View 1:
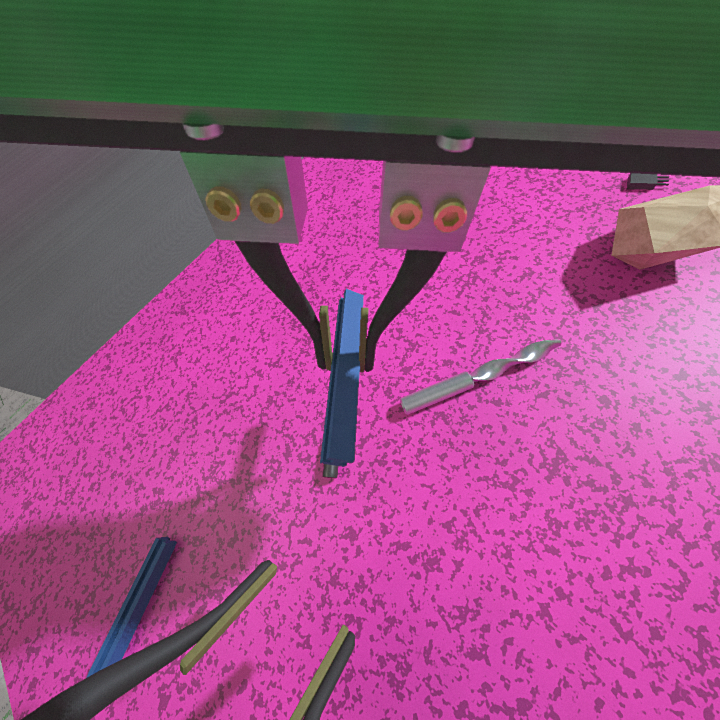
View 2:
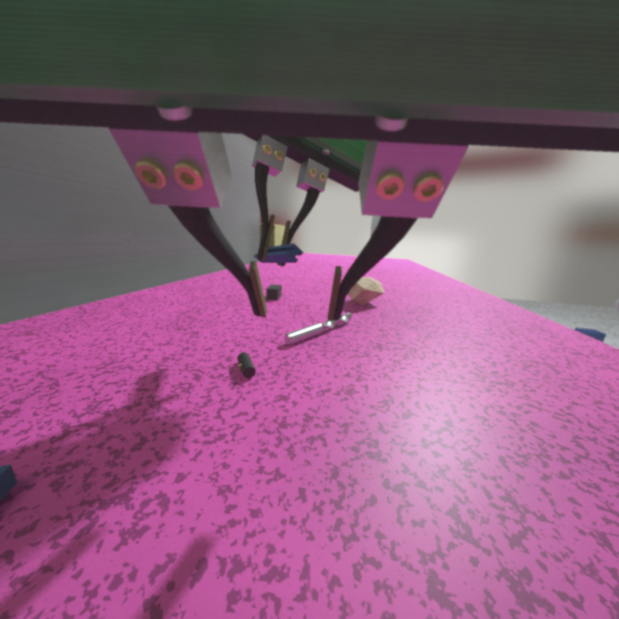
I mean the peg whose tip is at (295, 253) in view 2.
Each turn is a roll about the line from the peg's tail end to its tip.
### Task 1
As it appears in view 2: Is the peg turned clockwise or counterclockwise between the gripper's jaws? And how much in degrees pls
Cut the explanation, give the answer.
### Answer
clockwise, 25°
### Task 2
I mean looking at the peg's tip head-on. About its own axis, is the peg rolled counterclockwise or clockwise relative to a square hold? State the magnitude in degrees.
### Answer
clockwise, 25°
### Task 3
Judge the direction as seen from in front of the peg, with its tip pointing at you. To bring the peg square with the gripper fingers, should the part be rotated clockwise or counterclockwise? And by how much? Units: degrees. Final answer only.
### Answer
counterclockwise, 25°
